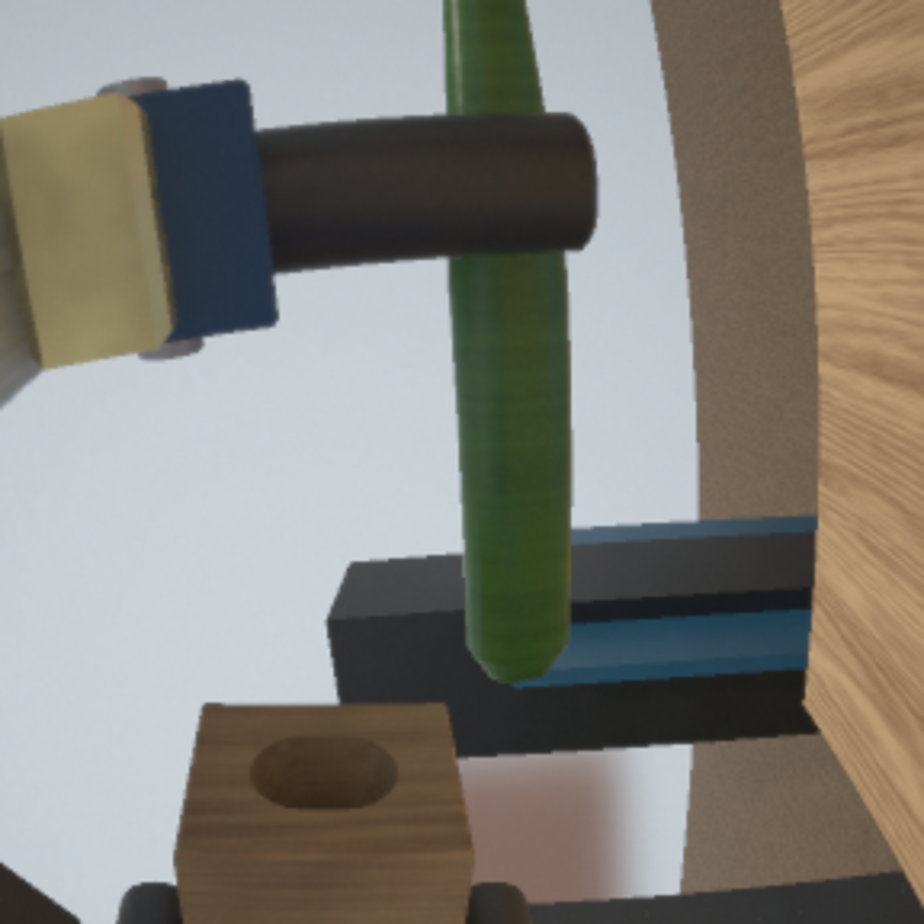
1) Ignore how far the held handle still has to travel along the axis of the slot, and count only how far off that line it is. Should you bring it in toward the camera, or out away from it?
In toward the camera
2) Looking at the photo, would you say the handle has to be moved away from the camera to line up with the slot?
No
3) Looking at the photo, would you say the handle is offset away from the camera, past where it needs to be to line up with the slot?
Yes
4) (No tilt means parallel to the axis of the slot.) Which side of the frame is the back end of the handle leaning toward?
Left
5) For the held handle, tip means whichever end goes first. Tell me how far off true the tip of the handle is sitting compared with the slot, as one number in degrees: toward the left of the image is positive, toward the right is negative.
-6°
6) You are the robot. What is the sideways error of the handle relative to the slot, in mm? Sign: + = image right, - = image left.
+20.0 mm
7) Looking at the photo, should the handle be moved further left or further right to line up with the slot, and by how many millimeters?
Further left, 20.0 mm
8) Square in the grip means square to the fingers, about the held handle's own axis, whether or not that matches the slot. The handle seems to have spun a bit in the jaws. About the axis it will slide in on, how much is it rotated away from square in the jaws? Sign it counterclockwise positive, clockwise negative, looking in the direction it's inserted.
4°
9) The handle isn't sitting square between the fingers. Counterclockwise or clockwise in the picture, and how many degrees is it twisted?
Counterclockwise, 4°
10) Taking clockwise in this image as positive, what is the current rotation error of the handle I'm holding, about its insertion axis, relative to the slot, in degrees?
-9°
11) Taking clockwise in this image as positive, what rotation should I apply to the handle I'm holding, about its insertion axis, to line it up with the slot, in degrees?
+9°
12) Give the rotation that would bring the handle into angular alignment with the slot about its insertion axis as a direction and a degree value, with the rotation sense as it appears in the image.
clockwise 9 deg
